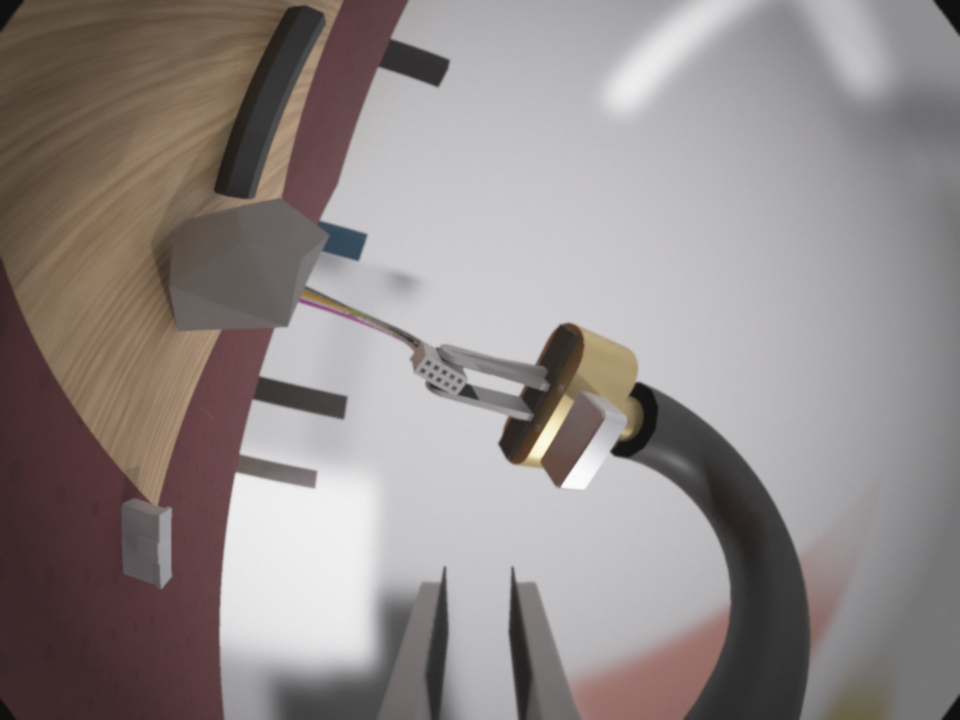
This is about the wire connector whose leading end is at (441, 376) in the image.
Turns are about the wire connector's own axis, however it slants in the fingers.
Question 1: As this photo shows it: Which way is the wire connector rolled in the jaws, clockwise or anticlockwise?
Clockwise
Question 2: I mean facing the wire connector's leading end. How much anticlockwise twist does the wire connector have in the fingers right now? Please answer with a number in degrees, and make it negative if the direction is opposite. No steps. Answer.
-13
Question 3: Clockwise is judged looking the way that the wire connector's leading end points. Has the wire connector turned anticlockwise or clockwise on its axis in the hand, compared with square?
Anticlockwise
